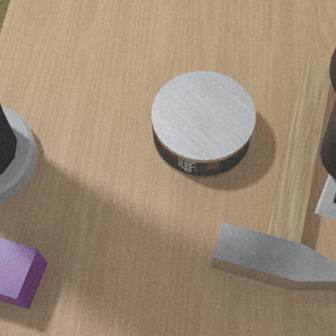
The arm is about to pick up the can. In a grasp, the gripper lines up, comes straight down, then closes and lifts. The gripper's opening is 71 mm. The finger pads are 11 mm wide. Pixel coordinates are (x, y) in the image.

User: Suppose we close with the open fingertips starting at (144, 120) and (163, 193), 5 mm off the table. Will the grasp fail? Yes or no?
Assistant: Yes
